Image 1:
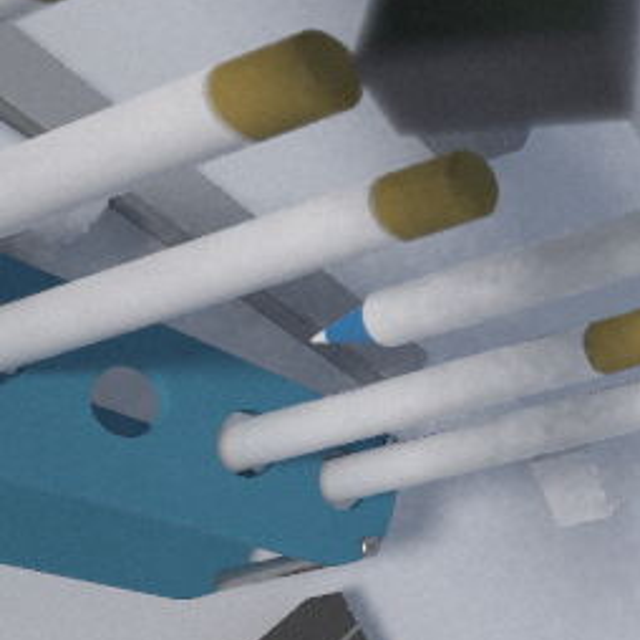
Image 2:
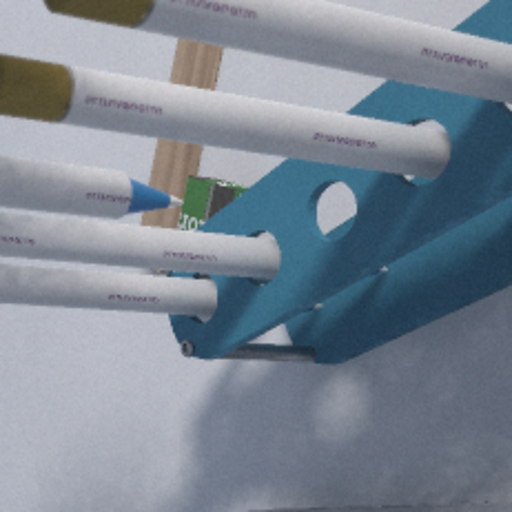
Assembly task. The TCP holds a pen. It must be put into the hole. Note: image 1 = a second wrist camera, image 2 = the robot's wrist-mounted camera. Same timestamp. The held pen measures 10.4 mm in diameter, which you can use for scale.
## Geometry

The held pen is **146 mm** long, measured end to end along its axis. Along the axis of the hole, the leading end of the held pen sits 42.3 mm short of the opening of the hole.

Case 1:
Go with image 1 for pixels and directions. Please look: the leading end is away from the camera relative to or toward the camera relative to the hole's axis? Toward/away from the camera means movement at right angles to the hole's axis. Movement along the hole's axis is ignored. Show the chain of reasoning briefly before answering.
Image 1: leading end at (313, 340), hole at (131, 399)
Image 2: leading end at (182, 202), hole at (330, 210)
Let g be the gap along the axis, d the offset away from image 1's camera, and s the offset downward in image 1
s ≈ -1.0 mm
In image 1 it looks 26.9 mm out along the axis: 0.59 g + 0.8 d = 26.9
In image 2 it looks 2.3 mm across the axis (down is positive): 0.96 d - 0.27 s = 2.3
Solving: g = 42.7 mm, d = 2.1 mm
So: Away
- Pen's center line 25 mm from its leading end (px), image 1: (425, 306)
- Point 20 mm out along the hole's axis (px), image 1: (211, 376)
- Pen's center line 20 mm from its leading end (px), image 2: (103, 193)
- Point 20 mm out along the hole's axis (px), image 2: (263, 202)
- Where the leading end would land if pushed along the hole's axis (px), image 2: (330, 220)
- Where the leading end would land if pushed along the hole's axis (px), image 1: (141, 391)
